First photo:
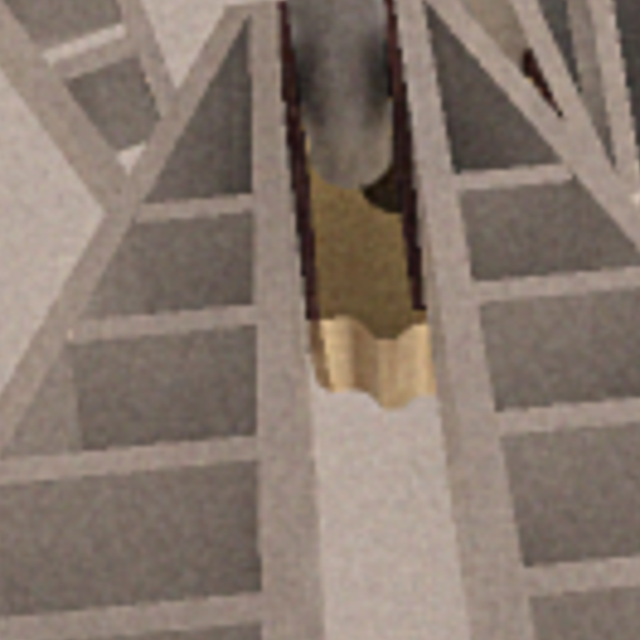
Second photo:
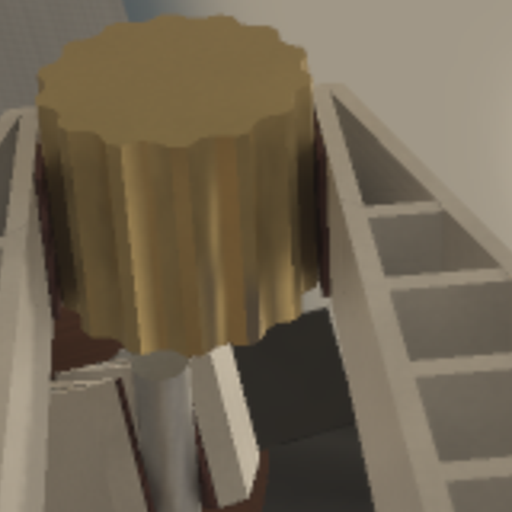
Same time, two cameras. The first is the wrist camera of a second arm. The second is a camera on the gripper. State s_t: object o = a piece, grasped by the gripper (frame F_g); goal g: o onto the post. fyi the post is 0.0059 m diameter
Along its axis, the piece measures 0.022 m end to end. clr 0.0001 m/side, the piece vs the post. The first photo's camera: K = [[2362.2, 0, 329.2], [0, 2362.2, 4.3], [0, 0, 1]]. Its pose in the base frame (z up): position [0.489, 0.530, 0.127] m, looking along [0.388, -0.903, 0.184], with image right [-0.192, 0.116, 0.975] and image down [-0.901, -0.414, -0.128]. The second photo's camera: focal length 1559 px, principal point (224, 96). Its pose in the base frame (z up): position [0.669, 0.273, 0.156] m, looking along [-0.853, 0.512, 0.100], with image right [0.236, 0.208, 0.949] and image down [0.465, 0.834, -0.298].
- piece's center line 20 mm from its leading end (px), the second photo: (175, 98)

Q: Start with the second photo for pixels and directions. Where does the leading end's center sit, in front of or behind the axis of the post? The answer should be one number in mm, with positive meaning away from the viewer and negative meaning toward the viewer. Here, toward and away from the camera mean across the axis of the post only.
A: -0.5
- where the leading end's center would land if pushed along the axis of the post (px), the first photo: (395, 125)
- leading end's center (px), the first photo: (397, 174)
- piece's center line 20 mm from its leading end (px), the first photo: (401, 251)
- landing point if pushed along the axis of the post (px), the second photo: (196, 361)
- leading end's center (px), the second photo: (189, 275)

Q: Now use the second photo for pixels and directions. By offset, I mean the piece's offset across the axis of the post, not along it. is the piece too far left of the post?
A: no

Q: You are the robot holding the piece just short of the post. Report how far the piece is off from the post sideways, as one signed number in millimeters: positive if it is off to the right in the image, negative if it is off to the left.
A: +3.6 mm
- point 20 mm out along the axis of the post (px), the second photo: (144, 197)
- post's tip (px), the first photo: (349, 149)
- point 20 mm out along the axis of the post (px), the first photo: (358, 233)
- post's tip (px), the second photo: (160, 361)
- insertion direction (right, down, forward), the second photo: [0.05, 0.87, 0.49]
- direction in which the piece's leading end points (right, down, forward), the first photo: [-0.04, -0.39, -0.92]

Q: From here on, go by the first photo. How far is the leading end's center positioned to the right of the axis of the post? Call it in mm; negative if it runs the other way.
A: 3.4

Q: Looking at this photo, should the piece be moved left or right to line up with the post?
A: It should be moved left.
